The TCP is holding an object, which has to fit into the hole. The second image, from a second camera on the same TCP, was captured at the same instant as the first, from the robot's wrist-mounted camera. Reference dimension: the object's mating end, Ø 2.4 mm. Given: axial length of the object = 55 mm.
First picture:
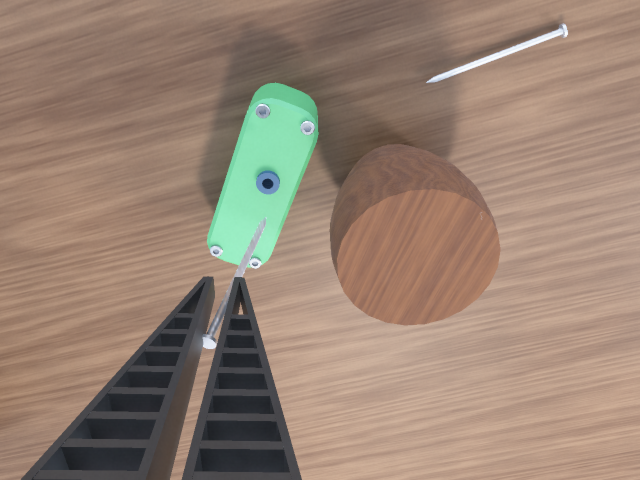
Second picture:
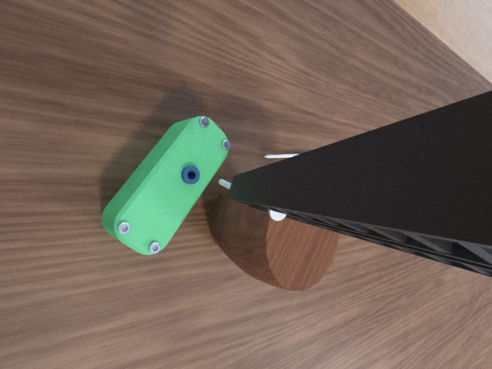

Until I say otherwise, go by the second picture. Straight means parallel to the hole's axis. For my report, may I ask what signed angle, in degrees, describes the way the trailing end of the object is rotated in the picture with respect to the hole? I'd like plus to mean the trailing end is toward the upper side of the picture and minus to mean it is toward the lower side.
-7°
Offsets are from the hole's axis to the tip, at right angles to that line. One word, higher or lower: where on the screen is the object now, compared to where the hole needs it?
lower
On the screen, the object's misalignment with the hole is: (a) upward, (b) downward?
(b) downward
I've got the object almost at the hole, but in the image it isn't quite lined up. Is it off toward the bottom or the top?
bottom
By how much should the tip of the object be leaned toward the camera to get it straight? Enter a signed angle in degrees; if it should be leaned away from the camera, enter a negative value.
16°
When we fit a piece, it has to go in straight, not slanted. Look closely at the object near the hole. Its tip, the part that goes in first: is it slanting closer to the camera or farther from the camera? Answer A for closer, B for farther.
B
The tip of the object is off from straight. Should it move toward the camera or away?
toward
